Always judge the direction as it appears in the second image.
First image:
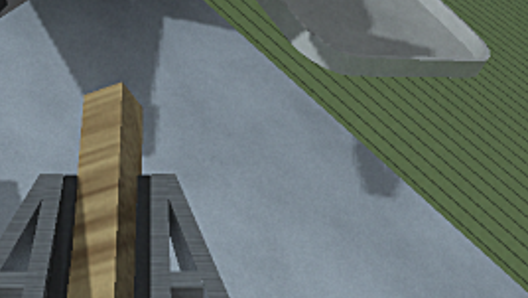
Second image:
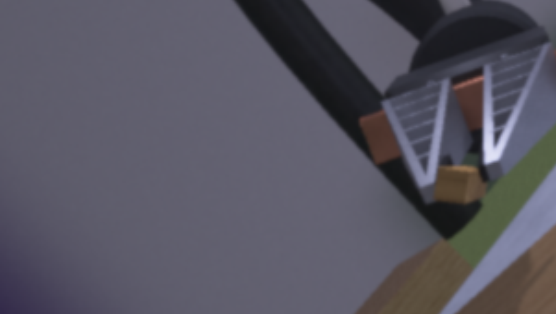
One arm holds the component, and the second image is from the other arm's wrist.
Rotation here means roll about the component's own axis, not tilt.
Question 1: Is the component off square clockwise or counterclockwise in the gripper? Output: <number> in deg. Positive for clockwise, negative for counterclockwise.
27
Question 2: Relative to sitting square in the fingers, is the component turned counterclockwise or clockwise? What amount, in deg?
Clockwise, 27°
